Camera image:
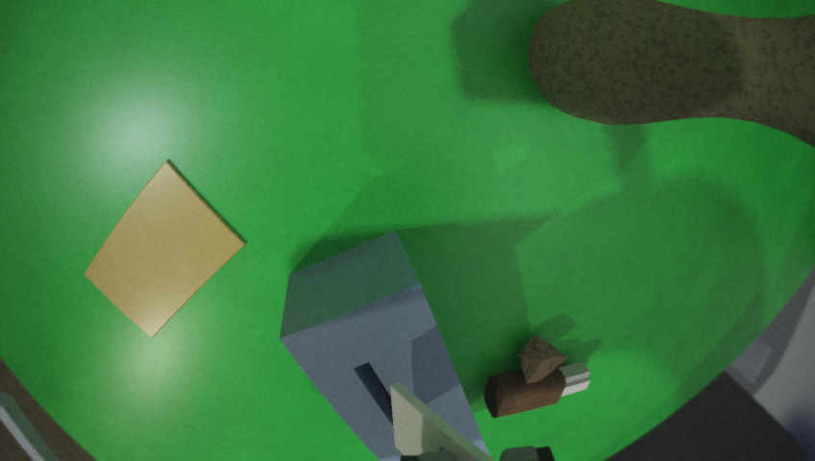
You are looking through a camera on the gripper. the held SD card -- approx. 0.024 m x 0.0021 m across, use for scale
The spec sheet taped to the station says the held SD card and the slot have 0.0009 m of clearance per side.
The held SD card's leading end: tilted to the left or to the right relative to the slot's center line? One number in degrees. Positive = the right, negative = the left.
-27
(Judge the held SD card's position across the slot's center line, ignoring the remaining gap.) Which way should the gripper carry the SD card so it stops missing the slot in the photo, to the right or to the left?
It should carry it to the left.
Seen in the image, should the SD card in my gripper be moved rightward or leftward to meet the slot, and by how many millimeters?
Leftward, 2 mm
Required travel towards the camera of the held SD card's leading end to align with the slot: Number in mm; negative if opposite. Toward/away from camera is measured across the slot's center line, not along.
1
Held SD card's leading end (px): (396, 416)
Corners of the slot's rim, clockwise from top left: (352, 368), (368, 362), (406, 420), (393, 425)
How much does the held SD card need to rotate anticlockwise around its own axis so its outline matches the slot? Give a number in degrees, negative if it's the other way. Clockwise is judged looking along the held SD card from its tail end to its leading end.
19
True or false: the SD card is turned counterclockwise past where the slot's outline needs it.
False
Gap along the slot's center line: 6 mm
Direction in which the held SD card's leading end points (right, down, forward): [-0.63, -0.28, 0.73]
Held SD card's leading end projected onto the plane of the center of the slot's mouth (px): (391, 397)
